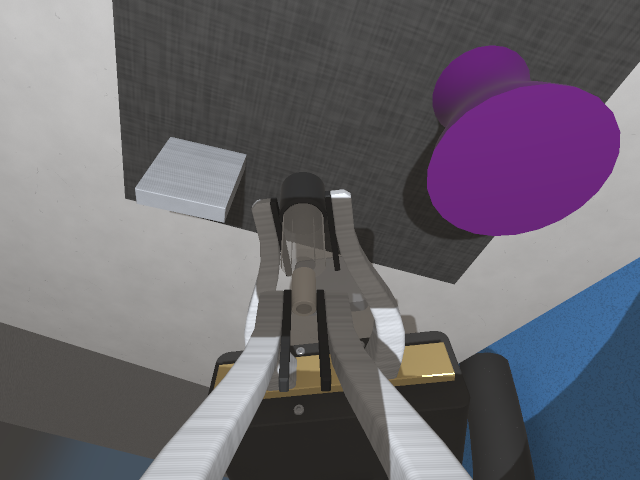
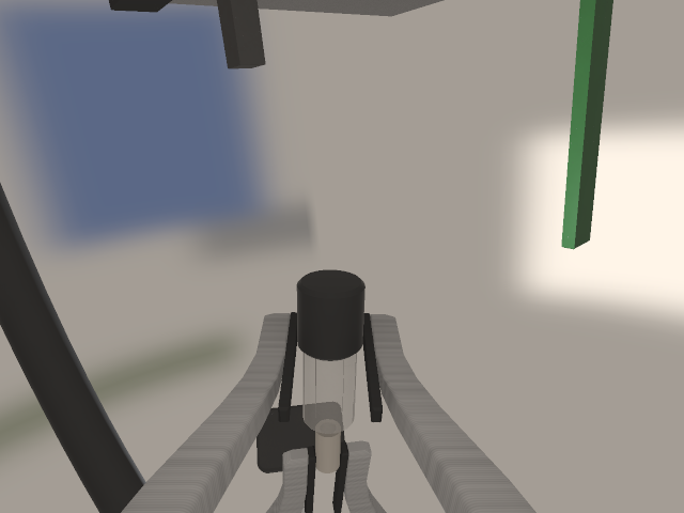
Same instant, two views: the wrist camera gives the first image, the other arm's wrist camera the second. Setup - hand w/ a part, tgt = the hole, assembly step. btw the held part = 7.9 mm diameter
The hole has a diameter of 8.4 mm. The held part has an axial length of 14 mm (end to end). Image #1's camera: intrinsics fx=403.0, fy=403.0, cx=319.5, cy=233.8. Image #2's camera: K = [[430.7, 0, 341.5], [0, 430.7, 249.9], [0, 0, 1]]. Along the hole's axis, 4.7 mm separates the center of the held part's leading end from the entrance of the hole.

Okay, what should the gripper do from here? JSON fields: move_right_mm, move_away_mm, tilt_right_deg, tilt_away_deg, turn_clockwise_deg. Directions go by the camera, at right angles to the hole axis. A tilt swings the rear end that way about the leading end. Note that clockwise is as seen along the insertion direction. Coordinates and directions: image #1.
{"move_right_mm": -0.2, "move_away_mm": 0.0, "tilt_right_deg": 0, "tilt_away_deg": 0, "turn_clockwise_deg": 0}
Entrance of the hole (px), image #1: (303, 264)
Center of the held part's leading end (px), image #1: (303, 275)
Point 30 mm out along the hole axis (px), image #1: (303, 340)
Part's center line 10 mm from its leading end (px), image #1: (304, 298)
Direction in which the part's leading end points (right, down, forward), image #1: [-0.03, -0.67, 0.74]
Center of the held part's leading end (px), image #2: (328, 427)
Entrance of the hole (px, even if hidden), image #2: (328, 415)
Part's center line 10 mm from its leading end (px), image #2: (327, 453)
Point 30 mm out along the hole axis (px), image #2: (327, 491)
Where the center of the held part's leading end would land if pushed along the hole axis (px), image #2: (328, 415)
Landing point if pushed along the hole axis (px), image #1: (303, 264)

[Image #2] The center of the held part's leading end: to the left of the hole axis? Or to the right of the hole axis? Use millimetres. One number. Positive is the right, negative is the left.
-0.2
